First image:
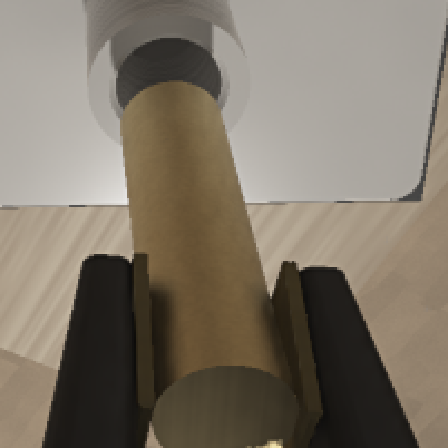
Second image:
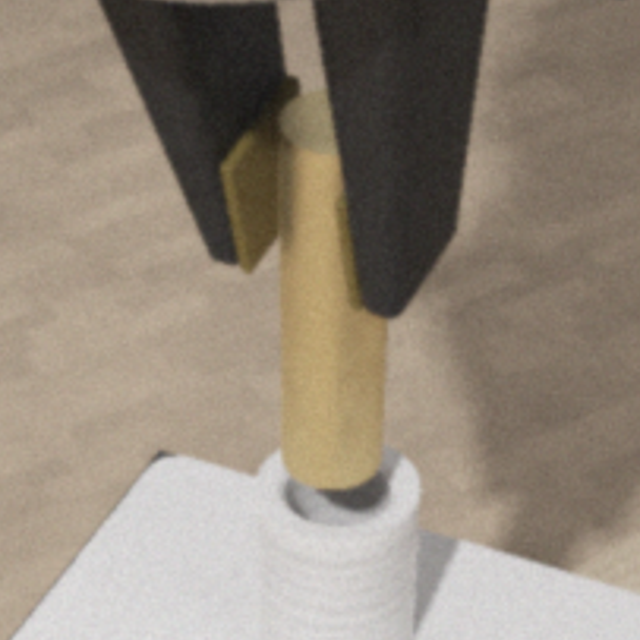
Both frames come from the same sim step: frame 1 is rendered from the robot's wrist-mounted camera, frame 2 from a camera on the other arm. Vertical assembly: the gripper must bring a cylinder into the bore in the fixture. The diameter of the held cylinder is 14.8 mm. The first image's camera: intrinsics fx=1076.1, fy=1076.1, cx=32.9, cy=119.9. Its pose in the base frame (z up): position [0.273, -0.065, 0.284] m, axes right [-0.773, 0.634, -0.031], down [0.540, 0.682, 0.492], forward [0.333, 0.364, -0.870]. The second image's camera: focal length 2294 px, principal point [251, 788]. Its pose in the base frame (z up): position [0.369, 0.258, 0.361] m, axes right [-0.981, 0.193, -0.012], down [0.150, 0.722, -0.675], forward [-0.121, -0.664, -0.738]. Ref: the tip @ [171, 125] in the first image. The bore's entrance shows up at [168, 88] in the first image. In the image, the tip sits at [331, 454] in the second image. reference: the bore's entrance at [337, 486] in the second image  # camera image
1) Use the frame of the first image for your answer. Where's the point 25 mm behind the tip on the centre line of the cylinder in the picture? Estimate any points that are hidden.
[190, 231]
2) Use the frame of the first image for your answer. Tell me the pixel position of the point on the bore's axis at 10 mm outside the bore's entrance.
[174, 121]
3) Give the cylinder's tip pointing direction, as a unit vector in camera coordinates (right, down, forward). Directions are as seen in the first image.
[0.01, -0.52, 0.85]
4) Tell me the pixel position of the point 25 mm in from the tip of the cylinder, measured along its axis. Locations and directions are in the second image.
[333, 316]
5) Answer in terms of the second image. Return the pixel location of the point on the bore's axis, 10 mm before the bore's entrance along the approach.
[338, 433]
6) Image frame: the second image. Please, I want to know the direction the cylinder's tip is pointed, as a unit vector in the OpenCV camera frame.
[0.01, 0.64, 0.76]
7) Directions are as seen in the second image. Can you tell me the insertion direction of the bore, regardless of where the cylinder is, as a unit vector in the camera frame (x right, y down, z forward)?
[0.01, 0.67, 0.74]
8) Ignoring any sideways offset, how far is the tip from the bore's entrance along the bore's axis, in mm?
8 mm
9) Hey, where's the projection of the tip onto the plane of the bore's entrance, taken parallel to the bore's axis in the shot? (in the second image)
[330, 494]
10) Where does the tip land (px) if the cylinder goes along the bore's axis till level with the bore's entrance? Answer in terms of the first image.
[167, 101]
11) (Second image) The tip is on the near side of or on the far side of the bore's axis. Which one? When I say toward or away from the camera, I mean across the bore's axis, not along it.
Near side
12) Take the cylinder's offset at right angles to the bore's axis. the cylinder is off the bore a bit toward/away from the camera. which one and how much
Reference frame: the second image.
toward, 2 mm
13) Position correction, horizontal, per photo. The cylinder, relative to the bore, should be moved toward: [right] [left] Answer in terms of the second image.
Right
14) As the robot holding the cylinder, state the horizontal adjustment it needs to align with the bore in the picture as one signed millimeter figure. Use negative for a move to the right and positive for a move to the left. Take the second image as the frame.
-1 mm
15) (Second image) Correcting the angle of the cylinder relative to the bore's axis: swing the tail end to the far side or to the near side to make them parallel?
Far side
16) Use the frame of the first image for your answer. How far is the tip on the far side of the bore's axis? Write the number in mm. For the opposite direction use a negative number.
+2
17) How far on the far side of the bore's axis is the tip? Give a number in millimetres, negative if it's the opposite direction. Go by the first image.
+2
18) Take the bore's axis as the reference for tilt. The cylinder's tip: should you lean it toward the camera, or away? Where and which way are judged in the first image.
away
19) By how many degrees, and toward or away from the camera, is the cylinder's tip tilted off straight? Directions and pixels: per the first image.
2 degrees, toward the camera.
